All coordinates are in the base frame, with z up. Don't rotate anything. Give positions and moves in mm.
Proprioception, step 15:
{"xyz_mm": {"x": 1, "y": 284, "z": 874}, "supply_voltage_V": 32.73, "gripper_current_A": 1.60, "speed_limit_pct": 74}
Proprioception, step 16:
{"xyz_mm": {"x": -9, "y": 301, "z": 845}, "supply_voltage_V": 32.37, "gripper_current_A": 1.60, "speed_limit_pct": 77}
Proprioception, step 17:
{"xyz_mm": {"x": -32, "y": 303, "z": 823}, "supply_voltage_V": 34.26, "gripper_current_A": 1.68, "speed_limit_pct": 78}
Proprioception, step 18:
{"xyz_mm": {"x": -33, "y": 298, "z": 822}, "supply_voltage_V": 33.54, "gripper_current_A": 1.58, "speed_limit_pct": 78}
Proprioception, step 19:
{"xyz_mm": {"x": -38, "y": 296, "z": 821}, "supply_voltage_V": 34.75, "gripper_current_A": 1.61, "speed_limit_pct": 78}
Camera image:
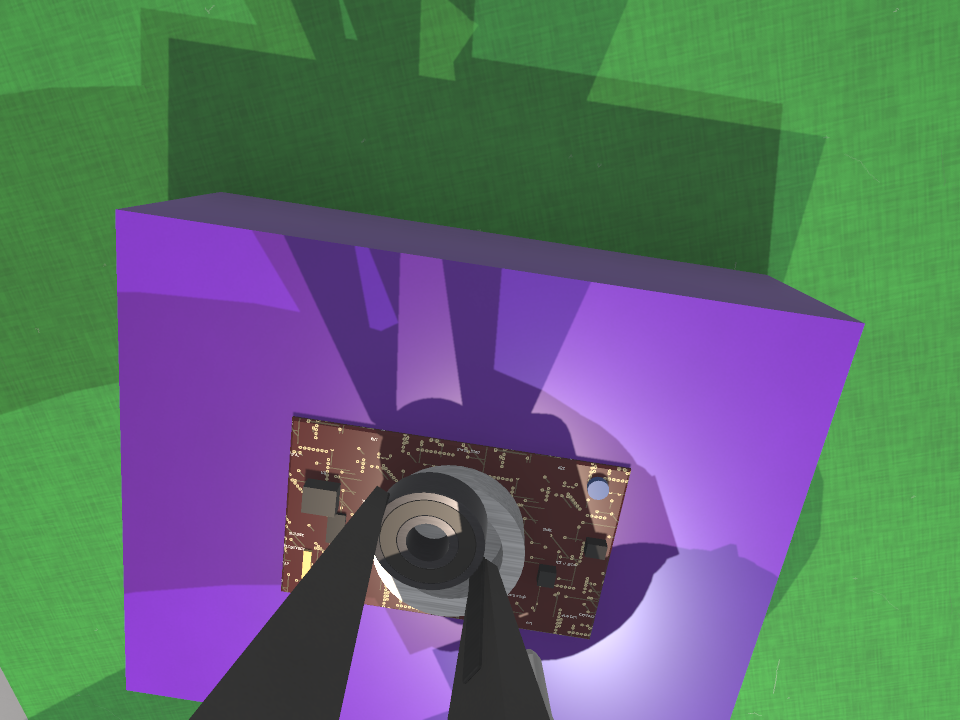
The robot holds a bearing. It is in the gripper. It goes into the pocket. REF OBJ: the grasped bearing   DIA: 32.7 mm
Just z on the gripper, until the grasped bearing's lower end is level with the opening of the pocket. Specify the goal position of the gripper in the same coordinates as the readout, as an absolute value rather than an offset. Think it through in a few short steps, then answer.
Now at {"x": -38, "y": 296, "z": 821}
Move by {"x": 0, "y": 0, "z": -1}
x: -38 + 0 = -38
y: 296 + 0 = 296
z: 821 - 1 = 820
So: {"x": -38, "y": 296, "z": 820}

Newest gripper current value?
1.61 A

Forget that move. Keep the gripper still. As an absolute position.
{"x": -38, "y": 296, "z": 821}

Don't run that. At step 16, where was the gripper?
{"x": -9, "y": 301, "z": 845}
